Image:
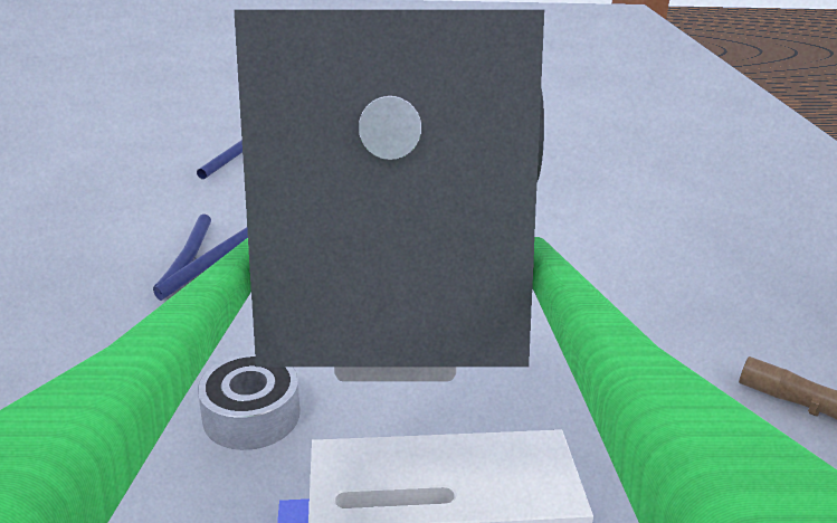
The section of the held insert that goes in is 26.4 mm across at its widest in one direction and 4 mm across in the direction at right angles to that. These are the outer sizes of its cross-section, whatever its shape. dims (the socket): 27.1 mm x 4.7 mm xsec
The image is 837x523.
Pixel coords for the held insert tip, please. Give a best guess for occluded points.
(395, 377)
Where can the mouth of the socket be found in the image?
(395, 496)
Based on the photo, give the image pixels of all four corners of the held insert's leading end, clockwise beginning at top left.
(339, 374), (451, 374), (452, 381), (337, 381)
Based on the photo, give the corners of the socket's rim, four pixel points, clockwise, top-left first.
(336, 491), (451, 485), (454, 501), (336, 507)
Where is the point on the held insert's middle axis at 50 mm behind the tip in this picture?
(393, 146)
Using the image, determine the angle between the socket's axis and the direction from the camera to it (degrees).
41.8 deg
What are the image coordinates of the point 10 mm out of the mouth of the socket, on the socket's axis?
(395, 464)
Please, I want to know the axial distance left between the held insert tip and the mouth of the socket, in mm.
27.8 mm
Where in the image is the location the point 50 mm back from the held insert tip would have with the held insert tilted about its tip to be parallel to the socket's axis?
(399, 164)
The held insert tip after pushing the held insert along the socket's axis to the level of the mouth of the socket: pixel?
(393, 470)
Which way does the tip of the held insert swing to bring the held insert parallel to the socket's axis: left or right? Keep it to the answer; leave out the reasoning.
Left
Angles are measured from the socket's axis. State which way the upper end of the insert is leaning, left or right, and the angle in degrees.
Left, 1.5 degrees
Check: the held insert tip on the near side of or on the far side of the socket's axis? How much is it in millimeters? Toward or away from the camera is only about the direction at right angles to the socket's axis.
Far side, 7.8 mm
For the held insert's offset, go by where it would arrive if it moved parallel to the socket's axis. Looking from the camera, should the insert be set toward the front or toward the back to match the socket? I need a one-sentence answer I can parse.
It should be set toward the front.
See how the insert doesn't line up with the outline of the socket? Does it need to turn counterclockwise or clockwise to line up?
counterclockwise
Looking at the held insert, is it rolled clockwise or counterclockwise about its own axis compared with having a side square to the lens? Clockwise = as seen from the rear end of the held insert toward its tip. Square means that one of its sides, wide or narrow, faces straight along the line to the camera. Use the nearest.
Clockwise
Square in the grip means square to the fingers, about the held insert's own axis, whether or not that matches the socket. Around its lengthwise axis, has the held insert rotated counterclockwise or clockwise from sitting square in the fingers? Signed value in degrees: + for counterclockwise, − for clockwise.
0.0
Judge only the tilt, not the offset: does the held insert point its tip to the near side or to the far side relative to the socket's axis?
Near side
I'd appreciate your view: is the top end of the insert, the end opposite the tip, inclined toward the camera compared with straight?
No
